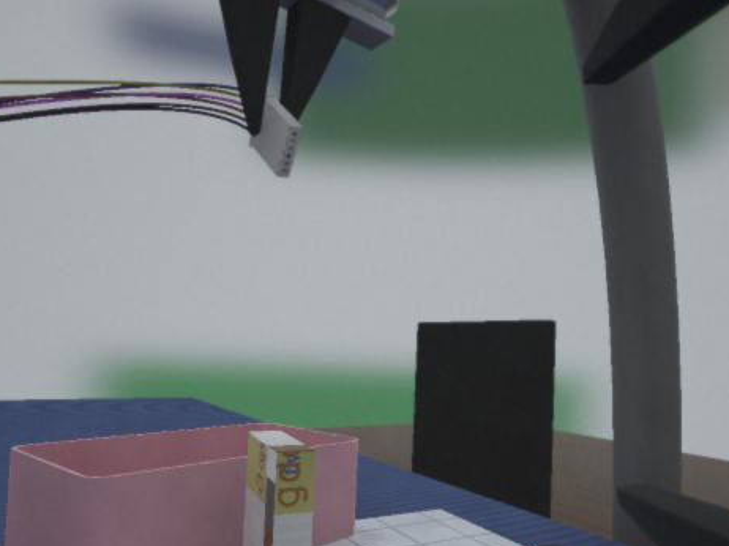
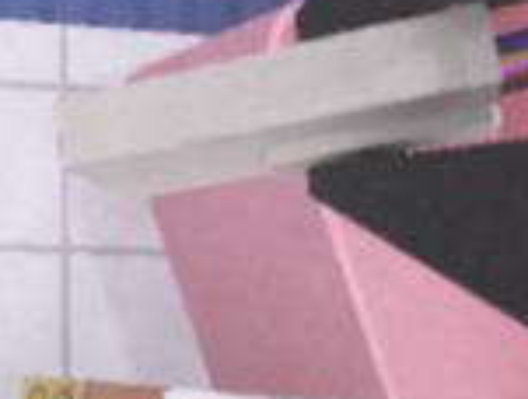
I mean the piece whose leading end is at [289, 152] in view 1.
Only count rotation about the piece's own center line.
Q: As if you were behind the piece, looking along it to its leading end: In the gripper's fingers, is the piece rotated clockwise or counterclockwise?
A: Clockwise
